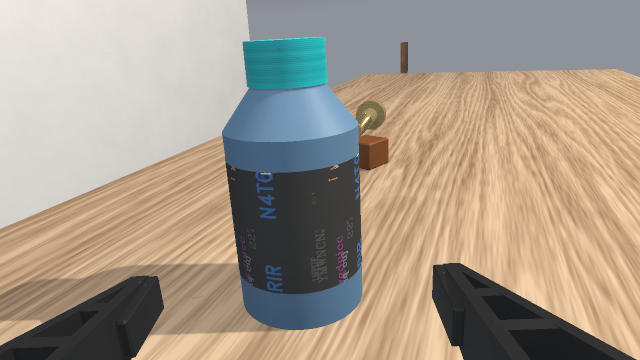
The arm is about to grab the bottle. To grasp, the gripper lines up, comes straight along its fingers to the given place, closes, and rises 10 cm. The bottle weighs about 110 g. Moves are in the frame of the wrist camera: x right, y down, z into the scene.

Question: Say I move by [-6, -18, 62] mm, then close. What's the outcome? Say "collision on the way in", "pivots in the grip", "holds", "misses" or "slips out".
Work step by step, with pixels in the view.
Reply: Open fingertips: [203, 203] and [374, 195]
Their height above the table: 40 mm
Way in: clear.
The fingers overlap it by 26 mm from their tips.
Width at the pads: 48 mm
Once gripped, the pads press on it head-on.
Weight: about 110 g
Center of mass: [295, 195]
The pads can hold that.
Answer: holds
